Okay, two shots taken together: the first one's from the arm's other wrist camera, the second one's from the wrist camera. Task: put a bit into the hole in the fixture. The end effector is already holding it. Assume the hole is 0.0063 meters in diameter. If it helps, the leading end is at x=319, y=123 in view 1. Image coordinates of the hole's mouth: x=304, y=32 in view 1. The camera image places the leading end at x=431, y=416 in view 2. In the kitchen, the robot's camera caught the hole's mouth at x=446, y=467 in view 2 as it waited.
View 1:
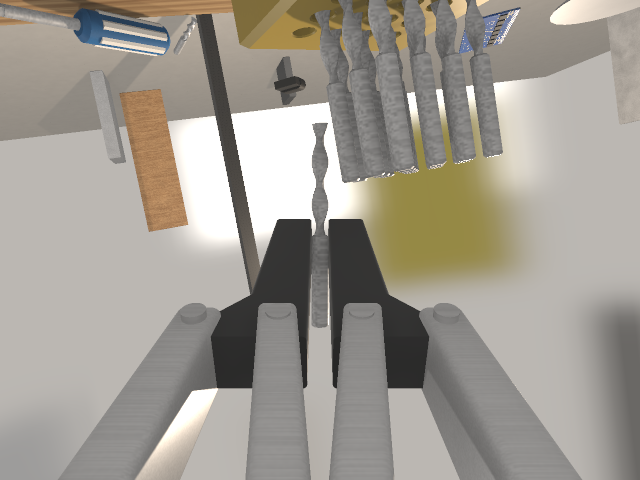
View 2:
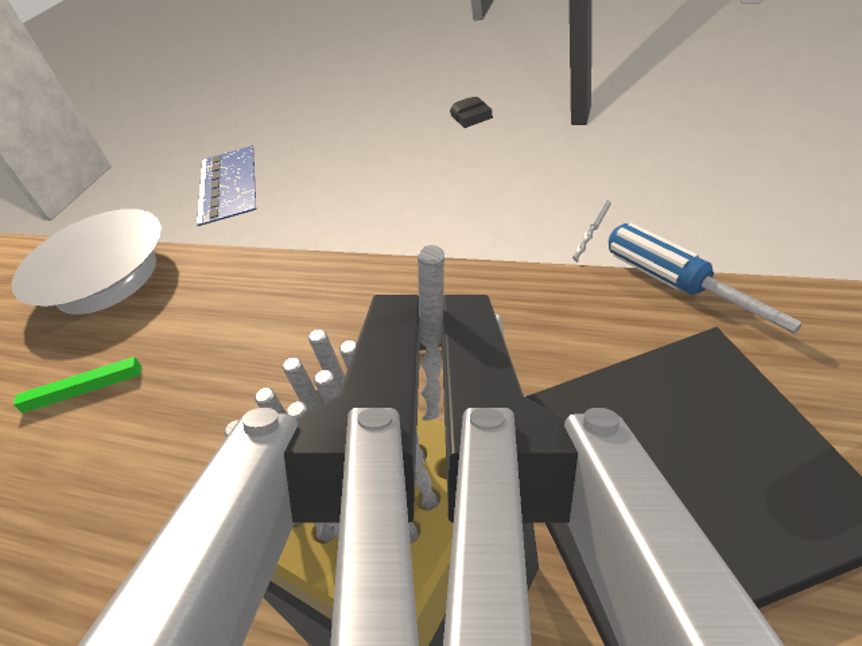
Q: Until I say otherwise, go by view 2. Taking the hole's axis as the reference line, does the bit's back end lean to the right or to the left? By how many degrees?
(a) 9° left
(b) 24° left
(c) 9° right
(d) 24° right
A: c

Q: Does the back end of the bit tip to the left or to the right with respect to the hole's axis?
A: Right

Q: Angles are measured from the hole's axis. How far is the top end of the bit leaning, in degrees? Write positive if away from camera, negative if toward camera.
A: -8°

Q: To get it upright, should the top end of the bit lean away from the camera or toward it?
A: away

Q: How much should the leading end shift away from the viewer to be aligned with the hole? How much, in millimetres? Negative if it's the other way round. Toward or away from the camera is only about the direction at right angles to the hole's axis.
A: 0

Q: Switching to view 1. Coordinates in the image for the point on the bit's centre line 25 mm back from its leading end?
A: x=319, y=214

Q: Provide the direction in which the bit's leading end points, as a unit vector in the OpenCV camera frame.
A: [0.00, -1.00, 0.00]

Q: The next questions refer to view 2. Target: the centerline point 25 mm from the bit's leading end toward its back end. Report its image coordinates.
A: x=431, y=356

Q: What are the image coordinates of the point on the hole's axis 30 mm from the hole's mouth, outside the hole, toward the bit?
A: x=426, y=402

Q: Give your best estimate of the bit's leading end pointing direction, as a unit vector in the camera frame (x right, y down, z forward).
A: [0.00, 0.64, 0.77]

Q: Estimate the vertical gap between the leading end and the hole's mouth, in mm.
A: 24 mm

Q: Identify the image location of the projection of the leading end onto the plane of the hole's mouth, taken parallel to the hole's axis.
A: x=446, y=468

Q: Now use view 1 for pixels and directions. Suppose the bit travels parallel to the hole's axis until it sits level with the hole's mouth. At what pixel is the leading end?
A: x=304, y=32
